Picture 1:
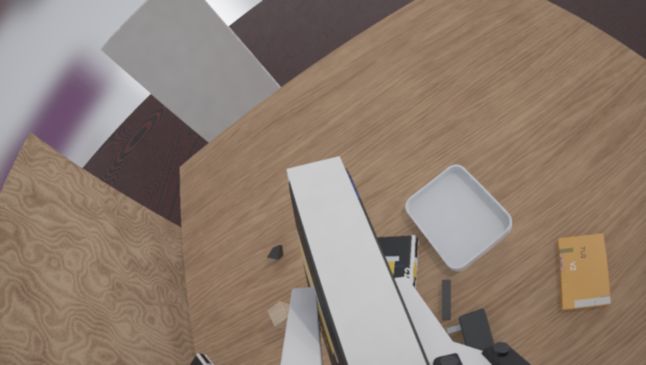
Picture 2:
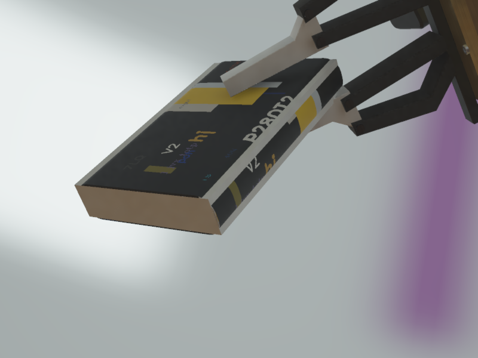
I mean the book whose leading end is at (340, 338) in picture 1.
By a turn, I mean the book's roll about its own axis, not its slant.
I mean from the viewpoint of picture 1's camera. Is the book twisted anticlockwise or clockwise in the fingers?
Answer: Anticlockwise

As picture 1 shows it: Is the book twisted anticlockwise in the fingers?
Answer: Yes

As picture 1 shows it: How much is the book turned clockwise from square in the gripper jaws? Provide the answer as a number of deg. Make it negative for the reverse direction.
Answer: -12
